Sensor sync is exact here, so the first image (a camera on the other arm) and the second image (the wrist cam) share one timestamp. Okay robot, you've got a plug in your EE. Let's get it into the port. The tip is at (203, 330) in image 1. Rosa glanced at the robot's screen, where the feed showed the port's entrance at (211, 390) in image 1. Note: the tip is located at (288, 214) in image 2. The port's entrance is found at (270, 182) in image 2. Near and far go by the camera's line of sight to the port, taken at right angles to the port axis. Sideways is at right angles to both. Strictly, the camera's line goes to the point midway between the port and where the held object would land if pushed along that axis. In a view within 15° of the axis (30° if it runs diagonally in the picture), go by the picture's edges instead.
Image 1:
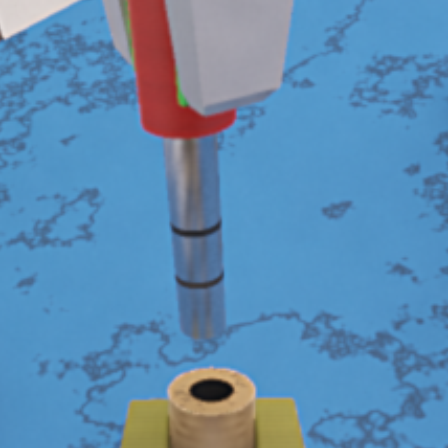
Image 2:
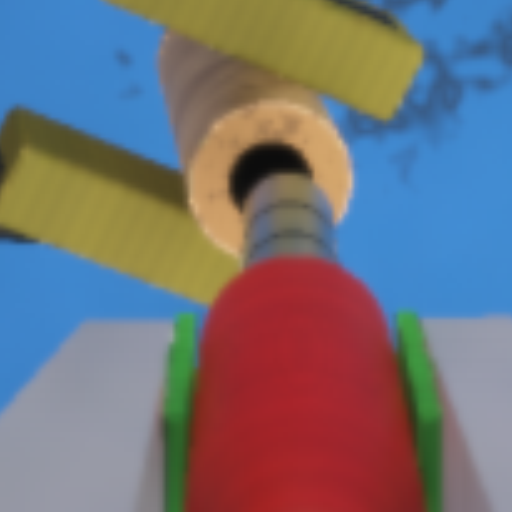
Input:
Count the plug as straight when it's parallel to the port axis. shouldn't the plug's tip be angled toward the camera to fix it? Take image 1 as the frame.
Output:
yes
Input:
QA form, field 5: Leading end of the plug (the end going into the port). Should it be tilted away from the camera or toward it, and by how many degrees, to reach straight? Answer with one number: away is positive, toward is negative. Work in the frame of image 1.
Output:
-9°
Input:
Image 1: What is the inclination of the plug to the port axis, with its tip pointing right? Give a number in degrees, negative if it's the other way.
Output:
2
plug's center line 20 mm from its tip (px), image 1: (194, 199)
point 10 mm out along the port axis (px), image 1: (210, 329)
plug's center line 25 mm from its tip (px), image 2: (294, 323)
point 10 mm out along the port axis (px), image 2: (288, 229)
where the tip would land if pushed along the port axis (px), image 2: (269, 167)
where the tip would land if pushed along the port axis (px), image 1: (204, 392)
